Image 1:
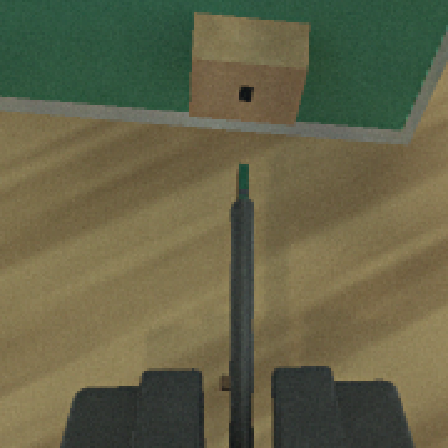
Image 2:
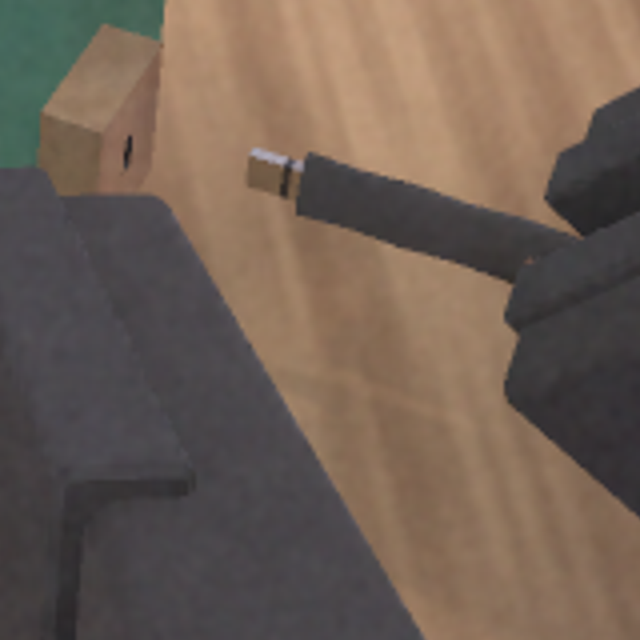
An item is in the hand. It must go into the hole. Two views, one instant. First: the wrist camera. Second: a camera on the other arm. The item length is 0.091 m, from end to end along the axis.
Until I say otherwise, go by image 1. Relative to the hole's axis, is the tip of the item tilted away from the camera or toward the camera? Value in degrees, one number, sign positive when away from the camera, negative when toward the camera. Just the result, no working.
0

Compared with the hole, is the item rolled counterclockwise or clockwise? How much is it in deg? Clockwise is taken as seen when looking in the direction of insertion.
Hard to tell from this view: somewhere between 21° clockwise and 12° counterclockwise. A closer look or another angle would help.

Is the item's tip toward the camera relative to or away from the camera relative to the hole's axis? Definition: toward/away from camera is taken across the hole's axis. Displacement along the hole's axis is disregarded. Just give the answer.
Toward

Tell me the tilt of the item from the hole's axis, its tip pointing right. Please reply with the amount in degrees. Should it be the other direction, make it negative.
-3

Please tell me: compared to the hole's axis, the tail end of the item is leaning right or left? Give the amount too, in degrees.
3° right
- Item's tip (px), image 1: (242, 169)
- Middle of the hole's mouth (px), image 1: (245, 93)
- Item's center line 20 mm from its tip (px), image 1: (241, 336)
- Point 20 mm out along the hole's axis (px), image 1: (237, 250)
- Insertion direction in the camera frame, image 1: [0.02, -0.96, 0.29]
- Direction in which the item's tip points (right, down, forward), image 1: [-0.03, -0.96, 0.28]
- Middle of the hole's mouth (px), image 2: (127, 152)
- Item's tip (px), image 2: (249, 166)
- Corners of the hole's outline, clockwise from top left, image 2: (132, 130), (130, 163), (122, 174), (125, 141)
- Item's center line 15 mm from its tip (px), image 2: (417, 219)
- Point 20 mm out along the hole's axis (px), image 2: (339, 227)
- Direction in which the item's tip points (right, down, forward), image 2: [-0.90, -0.28, 0.35]
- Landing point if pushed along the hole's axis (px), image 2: (130, 125)
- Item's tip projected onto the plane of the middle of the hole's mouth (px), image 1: (247, 81)

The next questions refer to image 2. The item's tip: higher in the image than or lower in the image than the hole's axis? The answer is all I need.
Higher

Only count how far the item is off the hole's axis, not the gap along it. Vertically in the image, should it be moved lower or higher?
Lower

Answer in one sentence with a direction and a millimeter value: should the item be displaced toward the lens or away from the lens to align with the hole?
It should be displaced 2.4 mm away from the lens.

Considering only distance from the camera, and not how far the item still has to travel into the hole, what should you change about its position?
Move it farther from the camera
